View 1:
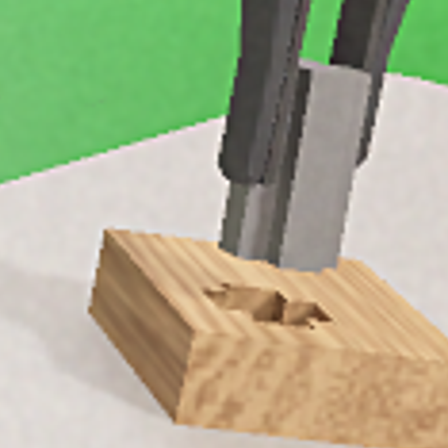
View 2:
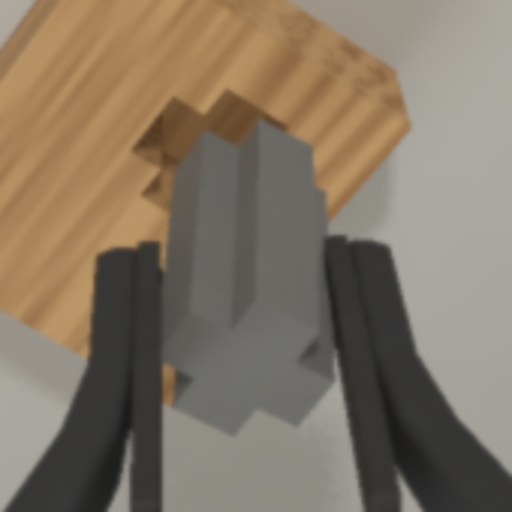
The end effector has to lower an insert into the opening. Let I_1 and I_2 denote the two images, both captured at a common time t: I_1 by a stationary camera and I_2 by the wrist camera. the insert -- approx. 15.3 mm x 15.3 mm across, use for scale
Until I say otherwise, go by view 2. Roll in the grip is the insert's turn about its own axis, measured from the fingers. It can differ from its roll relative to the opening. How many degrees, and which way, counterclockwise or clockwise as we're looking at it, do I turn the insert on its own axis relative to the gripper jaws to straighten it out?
31 degrees counterclockwise
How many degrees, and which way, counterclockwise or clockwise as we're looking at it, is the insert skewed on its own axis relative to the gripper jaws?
31 degrees clockwise
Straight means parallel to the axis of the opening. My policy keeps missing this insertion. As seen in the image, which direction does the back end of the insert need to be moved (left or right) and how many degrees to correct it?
Right, 3 degrees
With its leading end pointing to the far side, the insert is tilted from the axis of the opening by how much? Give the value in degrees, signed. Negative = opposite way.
-4
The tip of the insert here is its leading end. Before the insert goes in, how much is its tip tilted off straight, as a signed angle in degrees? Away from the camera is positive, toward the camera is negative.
-4°
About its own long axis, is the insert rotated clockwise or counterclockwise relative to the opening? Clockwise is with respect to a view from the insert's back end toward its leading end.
counterclockwise
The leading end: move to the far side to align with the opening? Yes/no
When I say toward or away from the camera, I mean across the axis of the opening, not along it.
yes
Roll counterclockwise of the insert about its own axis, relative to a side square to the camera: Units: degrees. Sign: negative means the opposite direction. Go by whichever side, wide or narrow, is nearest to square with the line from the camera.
-29
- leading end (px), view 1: (277, 258)
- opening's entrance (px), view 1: (267, 305)
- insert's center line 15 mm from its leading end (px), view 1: (295, 156)
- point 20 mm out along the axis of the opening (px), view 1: (295, 173)
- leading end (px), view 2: (250, 182)
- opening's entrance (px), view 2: (213, 161)
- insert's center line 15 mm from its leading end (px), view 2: (247, 274)
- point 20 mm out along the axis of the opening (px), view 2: (216, 266)
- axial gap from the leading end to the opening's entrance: 8 mm
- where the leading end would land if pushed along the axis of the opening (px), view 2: (247, 142)
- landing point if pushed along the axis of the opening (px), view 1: (265, 314)
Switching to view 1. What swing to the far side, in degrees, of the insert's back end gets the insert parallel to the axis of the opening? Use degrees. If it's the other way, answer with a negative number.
-5
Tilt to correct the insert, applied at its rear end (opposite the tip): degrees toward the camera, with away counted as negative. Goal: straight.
5°
